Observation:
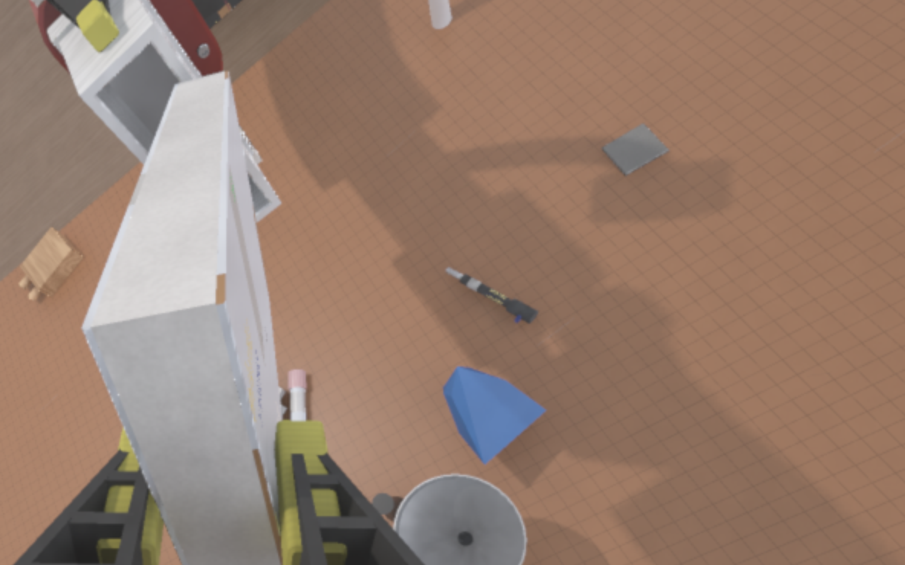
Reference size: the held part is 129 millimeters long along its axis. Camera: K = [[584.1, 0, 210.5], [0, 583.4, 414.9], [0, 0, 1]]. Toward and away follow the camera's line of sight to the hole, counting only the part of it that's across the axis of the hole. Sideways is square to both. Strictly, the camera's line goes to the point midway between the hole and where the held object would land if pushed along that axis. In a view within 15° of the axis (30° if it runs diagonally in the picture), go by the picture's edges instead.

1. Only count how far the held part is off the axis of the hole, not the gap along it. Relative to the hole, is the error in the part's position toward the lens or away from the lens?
Away from the lens
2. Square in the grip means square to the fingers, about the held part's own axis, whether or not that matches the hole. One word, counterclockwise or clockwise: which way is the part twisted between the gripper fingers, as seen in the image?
counterclockwise
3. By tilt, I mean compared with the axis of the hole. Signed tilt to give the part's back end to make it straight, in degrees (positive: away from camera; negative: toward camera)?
+23°
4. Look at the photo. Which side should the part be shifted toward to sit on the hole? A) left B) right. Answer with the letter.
A
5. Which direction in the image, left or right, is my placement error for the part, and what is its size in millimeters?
Right, 3.1 mm
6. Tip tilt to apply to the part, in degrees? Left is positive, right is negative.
+10°
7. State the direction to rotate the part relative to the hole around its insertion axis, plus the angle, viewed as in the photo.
counterclockwise, 24°
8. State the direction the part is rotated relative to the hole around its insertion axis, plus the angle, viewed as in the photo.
clockwise, 24°
